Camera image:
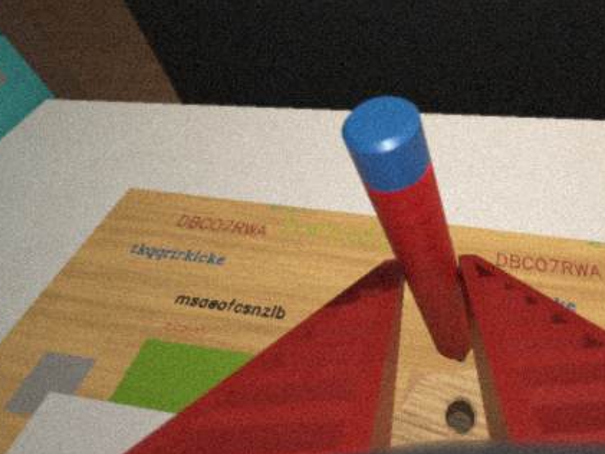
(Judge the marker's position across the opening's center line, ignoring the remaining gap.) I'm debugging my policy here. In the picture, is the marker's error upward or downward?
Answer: Upward
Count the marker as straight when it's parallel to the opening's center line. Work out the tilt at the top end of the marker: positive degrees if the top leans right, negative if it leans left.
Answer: -8.1°
